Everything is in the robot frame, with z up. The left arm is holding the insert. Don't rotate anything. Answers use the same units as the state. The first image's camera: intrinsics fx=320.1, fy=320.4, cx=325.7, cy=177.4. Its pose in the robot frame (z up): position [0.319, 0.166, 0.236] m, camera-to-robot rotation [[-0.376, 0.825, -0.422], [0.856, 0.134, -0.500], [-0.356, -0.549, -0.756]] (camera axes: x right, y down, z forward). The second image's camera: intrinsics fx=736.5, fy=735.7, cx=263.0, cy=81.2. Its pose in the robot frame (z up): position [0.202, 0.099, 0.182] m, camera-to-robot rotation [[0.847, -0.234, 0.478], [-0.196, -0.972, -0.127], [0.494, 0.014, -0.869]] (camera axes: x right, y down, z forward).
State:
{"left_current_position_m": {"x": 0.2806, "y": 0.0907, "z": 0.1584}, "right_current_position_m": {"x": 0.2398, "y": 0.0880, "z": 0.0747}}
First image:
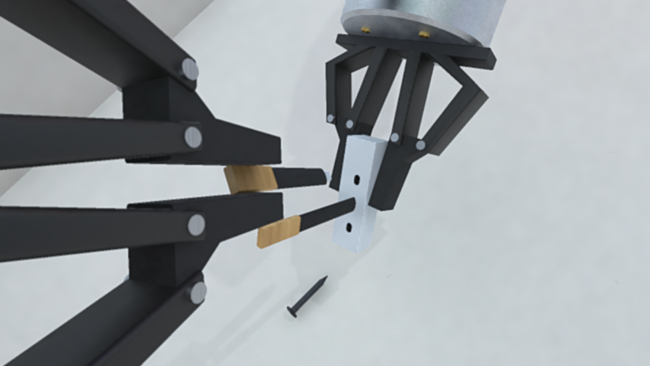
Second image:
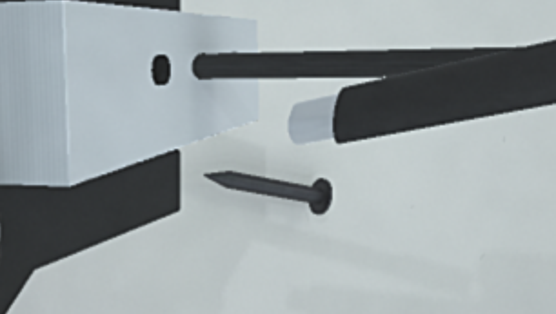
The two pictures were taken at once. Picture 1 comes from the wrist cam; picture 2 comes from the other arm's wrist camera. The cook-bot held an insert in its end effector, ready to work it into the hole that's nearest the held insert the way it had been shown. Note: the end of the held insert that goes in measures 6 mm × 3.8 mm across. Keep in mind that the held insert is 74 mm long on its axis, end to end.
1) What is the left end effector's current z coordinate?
0.1584
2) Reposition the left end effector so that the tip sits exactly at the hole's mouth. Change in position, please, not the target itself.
{"x": -0.0094, "y": 0.0089, "z": -0.0156}
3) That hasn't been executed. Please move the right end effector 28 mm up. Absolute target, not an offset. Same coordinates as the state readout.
{"x": 0.2398, "y": 0.0880, "z": 0.1027}
